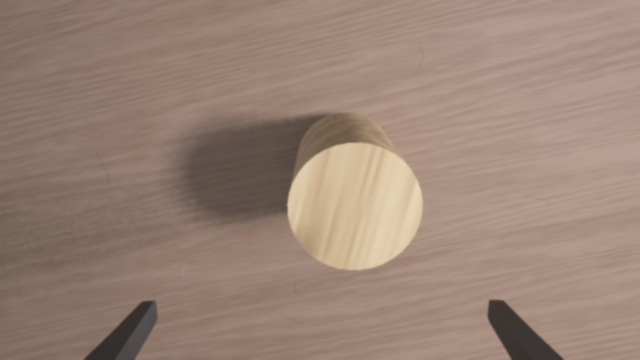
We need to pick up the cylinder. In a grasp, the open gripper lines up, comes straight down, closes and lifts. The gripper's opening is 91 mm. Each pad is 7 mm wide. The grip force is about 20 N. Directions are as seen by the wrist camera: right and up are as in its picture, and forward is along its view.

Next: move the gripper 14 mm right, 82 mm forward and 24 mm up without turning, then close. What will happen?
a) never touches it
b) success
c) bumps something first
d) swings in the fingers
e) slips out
b
